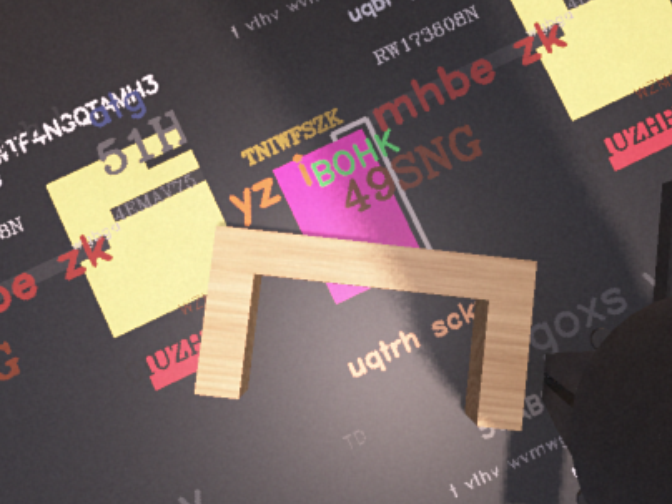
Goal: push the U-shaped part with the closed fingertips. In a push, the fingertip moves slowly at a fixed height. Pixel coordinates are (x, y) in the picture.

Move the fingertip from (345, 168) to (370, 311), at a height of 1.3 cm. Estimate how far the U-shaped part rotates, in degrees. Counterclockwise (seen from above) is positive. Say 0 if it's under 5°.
0
